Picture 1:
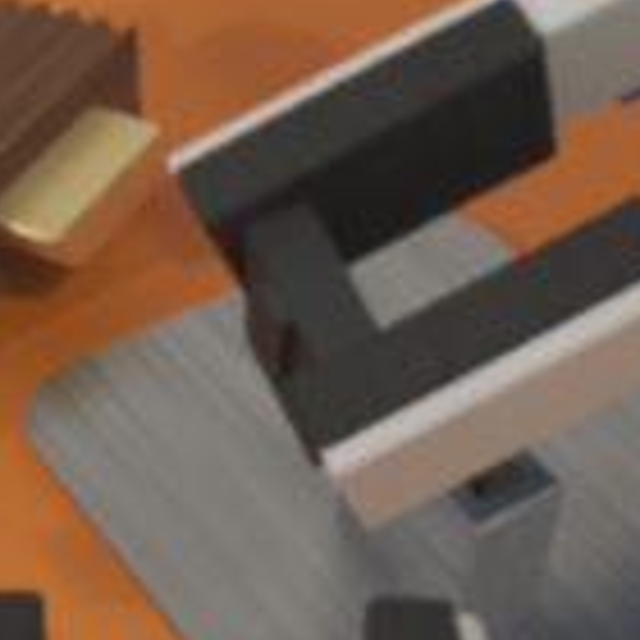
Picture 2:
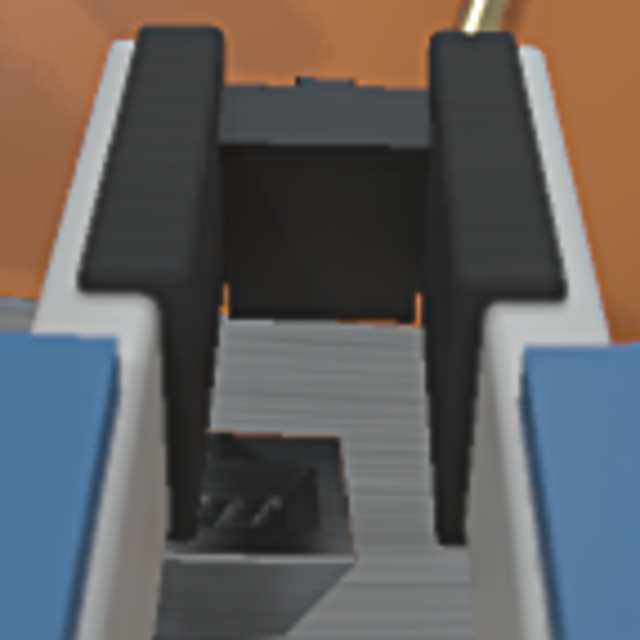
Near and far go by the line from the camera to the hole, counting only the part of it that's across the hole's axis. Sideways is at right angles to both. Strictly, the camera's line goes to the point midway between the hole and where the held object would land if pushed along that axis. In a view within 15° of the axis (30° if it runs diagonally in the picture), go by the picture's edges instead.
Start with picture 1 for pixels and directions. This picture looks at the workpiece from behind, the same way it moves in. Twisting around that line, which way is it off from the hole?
Clockwise.
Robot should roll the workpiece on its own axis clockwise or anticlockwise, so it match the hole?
anticlockwise
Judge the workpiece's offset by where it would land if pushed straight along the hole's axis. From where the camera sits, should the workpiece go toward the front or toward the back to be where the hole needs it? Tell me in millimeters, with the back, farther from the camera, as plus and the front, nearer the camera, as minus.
+4.1 mm
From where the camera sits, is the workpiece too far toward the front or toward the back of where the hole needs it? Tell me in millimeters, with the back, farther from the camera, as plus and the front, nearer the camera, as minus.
-4.1 mm
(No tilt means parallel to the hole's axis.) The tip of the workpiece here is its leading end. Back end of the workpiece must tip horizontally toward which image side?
Left
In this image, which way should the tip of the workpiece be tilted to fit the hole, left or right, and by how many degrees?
Right, 3 degrees
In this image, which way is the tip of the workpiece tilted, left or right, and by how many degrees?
Left, 3 degrees
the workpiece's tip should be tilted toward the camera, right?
yes
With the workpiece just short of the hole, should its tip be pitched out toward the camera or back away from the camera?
Out toward the camera
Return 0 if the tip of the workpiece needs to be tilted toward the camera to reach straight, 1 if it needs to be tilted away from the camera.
0
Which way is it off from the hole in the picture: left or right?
Left
